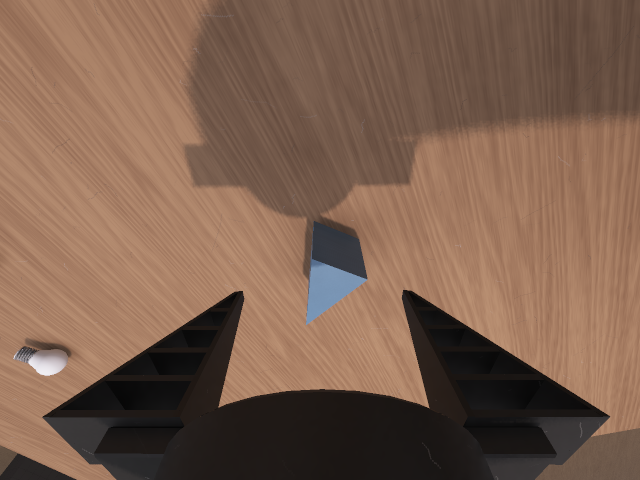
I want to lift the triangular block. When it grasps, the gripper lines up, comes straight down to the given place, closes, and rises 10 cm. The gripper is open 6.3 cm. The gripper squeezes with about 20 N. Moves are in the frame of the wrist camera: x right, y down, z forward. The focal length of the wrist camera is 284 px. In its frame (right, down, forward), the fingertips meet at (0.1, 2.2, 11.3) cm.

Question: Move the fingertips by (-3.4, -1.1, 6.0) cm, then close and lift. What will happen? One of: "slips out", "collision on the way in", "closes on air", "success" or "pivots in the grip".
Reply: collision on the way in

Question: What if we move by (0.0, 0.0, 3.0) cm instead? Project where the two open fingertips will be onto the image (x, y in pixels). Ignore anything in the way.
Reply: (259, 283) and (384, 282)

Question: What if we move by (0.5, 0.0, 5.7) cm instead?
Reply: (278, 276) and (383, 275)

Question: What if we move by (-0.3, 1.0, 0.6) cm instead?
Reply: (239, 316) and (389, 315)

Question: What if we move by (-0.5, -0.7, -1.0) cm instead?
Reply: (222, 282) and (397, 281)
